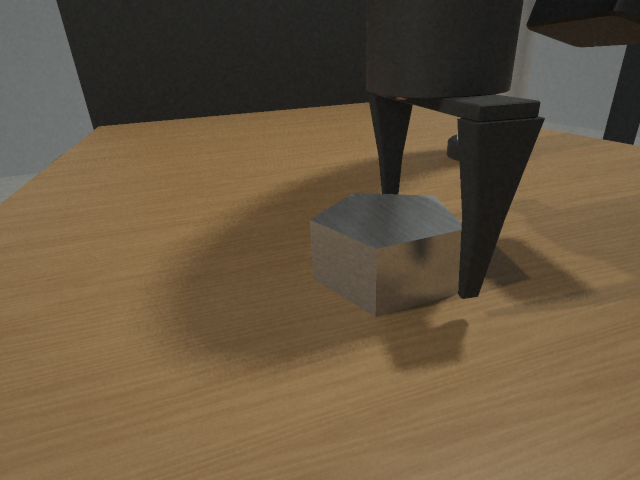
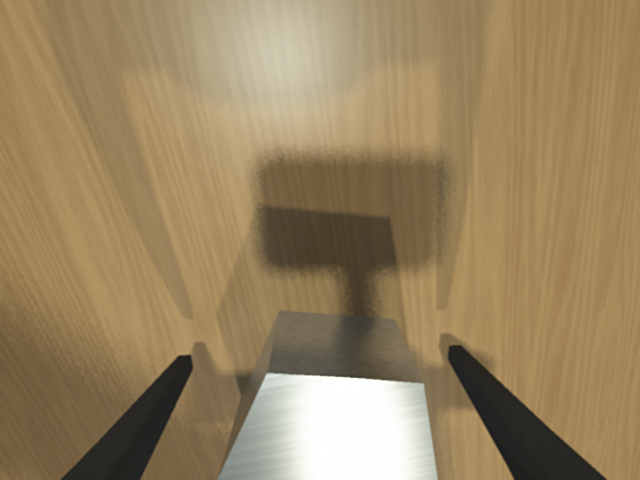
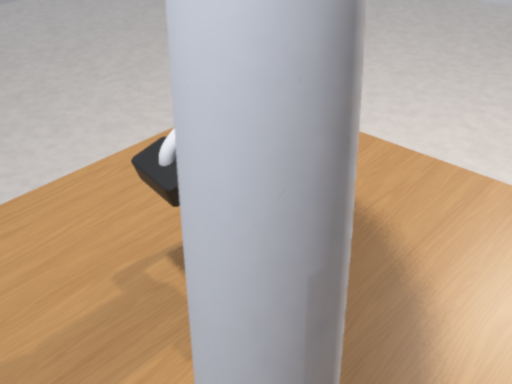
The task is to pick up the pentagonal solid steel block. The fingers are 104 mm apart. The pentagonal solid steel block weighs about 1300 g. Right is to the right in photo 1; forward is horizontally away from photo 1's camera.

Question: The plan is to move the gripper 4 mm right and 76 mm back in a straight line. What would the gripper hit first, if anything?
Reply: The pentagonal solid steel block
